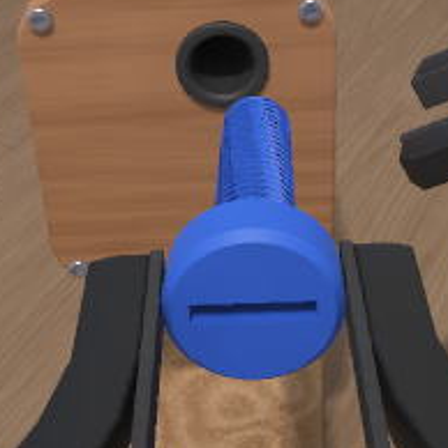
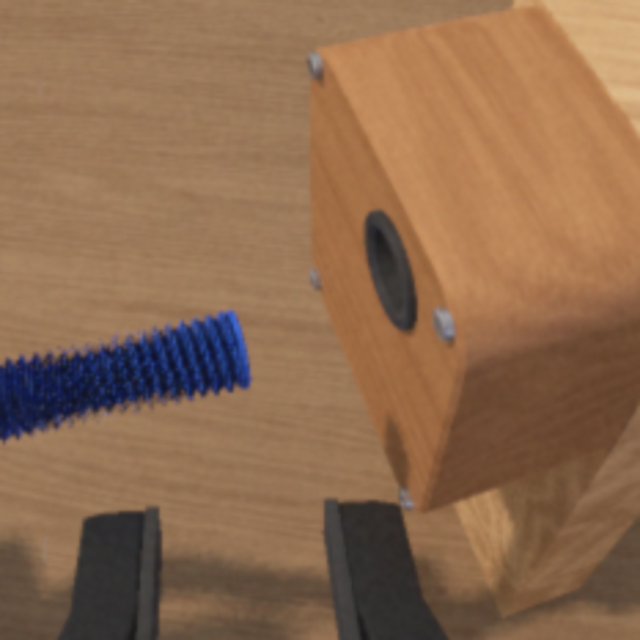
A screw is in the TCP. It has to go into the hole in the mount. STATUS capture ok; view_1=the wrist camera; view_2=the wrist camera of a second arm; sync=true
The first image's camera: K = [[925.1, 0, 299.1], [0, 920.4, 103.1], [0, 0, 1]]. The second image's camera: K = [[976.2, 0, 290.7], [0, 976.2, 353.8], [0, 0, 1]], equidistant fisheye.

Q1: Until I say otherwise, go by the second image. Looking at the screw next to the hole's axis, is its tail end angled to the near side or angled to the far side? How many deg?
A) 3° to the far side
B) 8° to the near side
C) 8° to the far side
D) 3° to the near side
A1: D
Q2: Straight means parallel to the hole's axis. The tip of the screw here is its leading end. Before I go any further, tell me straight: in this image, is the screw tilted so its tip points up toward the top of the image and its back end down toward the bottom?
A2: No
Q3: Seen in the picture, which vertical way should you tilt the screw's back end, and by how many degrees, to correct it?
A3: Down, 4°
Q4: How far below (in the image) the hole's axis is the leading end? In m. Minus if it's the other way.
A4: 0.0050
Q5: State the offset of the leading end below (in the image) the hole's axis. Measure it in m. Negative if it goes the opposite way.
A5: 0.0050
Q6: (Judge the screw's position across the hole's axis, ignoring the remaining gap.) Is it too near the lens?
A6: Yes
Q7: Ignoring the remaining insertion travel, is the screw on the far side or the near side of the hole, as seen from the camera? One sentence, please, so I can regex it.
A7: It is on the near side.
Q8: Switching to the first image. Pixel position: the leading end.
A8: (256, 125)
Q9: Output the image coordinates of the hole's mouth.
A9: (222, 67)
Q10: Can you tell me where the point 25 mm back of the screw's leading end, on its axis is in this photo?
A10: (255, 196)
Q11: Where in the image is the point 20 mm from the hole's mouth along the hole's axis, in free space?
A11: (222, 115)
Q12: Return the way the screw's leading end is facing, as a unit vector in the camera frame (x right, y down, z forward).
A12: [-0.04, -0.41, 0.91]
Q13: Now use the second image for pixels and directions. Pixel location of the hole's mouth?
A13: (384, 272)
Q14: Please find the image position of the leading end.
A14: (240, 348)
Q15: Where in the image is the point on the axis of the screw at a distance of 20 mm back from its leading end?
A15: (102, 379)
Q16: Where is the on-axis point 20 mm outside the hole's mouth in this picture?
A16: (256, 308)
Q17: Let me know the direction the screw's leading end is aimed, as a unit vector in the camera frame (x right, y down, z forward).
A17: [0.96, -0.21, 0.19]
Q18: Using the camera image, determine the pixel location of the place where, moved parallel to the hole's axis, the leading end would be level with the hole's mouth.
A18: (399, 303)
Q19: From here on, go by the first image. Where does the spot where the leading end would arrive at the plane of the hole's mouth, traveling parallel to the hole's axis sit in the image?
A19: (252, 65)
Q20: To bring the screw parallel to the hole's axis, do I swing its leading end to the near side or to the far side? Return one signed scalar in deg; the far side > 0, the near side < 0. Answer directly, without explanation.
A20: -4
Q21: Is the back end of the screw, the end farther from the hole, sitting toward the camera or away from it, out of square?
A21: Toward the camera
